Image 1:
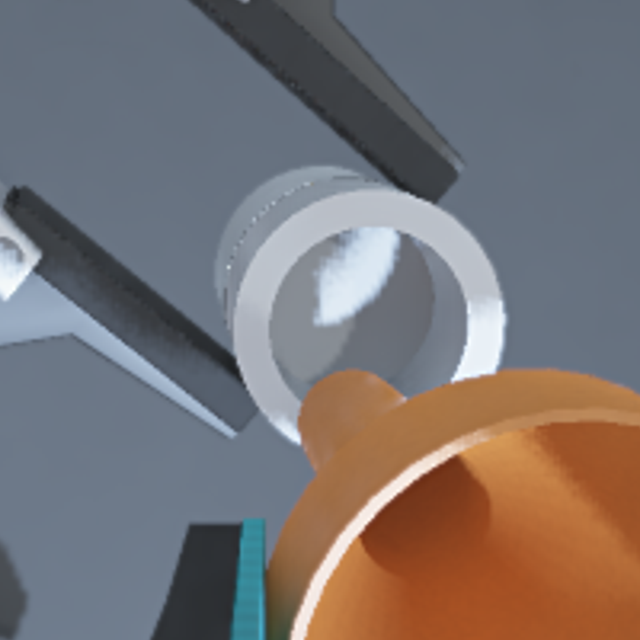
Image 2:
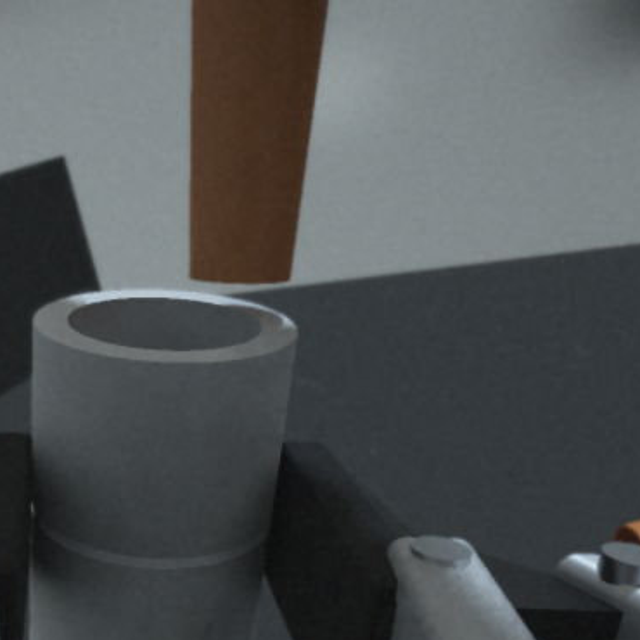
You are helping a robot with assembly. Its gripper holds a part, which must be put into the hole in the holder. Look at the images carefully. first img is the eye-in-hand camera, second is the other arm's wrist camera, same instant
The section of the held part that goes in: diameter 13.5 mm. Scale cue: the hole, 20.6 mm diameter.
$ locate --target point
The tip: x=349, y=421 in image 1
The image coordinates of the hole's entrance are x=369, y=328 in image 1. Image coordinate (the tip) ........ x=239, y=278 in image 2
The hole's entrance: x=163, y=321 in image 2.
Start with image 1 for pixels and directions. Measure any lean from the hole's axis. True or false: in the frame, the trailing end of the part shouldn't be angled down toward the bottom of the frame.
True
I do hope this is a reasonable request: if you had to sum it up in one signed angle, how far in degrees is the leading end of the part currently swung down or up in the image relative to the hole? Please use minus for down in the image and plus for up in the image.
+4.1°
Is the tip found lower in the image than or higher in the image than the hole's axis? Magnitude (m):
lower, 0.009 m
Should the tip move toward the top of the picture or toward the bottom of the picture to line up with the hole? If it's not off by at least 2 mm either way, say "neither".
up
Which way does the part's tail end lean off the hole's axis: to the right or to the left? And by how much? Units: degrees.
right, 6.0 degrees
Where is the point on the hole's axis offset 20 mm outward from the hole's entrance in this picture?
x=399, y=362
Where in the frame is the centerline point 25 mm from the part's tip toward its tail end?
x=413, y=500
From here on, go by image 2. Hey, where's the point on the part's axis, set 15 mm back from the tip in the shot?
x=250, y=130
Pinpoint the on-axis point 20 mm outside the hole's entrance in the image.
x=178, y=120
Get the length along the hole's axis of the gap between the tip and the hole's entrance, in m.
0.004 m
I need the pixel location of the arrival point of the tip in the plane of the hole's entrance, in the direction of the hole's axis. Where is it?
x=235, y=313
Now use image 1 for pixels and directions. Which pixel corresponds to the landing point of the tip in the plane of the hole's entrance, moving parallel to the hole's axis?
x=345, y=413
